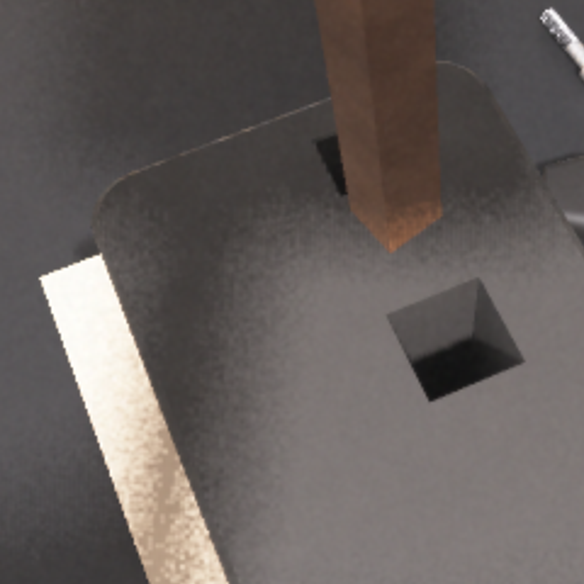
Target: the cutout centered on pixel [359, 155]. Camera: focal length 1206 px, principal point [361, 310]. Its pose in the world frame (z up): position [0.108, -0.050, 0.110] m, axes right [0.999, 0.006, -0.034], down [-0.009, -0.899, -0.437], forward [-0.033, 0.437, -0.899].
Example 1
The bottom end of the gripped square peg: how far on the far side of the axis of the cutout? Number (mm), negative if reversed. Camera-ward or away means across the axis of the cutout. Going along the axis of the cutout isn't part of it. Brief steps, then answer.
Leading end at [395, 214], cutout at [359, 155]
Gap along the axis ≈ 2.0 mm
Pushed straight in, it lands at [396, 223]
Its miss has a component of 69.6 px towards the camera
Scale that way ≈ 7.54 px/mm
Offset = 69.6 / 7.54 = 9.2 mm
Answer: -9.2

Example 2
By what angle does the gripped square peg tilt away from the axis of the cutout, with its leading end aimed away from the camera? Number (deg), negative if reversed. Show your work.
If it were straight, the gripped square peg would be seen about 31° from end-on
It's seen about 30° from end-on
Its tail end leans 31 - 30 = 1° towards the camera, so its leading end points away from the camera
Answer: 1

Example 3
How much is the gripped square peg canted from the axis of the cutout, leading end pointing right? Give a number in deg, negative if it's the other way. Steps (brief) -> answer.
Leading end at [395, 214]
30 mm back along its center line: [378, 45]
If it were straight, that would be at [393, 40]
The difference has a component of 14.9 px left
At about 11.4 px/mm, that's 14.9 / 11.4 = 1.3 mm
Its tail end leans asin(1.3 / 30) = 2° that way, so its leading end points right
Answer: 2

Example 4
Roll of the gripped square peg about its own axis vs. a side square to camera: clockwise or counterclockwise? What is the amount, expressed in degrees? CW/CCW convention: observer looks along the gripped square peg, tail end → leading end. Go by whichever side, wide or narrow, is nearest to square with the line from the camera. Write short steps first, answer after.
Across its leading end, its midline runs from [370, 232] to [421, 196]
Square to the camera, that would run from [363, 217] to [428, 210]
So it's rolled about 33° counterclockwise
Answer: 33° counterclockwise

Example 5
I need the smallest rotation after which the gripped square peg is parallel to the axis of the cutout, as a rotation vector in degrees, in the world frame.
[-1, 2, 0]

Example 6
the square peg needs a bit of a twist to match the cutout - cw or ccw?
cw

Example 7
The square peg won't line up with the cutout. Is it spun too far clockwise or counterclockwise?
It's spun 14° too far counterclockwise.

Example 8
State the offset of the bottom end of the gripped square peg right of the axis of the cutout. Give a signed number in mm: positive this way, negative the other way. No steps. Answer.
3.8

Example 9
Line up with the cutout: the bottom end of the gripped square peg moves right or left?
Left

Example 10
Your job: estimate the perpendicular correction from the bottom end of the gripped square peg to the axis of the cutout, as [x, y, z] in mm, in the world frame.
[-4.1, 9.1, 0.0]

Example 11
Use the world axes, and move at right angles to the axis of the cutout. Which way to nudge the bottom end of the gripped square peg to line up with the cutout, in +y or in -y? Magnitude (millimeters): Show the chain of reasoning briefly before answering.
Move right ≈ -3.8 mm, along [1.00, 0.04, 0.00]
Move away from the camera ≈ 9.2 mm, along [-0.04, 1.00, 0.00]
y: -3.8 × 0.04 + 9.2 × 1.0 = 9.0 mm
Answer: 9.0 mm +y
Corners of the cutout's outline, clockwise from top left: [314, 141], [377, 117], [405, 169], [341, 194]
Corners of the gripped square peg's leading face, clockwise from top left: [350, 211], [400, 175], [441, 217], [390, 254]
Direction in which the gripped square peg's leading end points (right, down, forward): [0.08, 0.42, 0.90]
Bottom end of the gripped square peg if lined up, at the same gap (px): [359, 145]
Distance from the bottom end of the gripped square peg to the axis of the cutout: 10.0 mm
